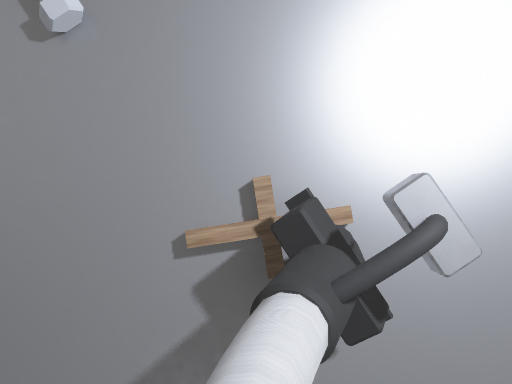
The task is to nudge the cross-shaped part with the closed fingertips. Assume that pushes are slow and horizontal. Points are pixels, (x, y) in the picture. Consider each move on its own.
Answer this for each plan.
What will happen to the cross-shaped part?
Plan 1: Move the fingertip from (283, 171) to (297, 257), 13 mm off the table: It slides, and turns clockwise by about 35° (seen from above).
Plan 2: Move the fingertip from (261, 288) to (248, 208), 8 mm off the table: It slides, and turns clockwise by about 25° (seen from above).
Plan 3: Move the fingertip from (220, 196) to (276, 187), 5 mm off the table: It slides, and turns clockwise by about 20° (seen from above).
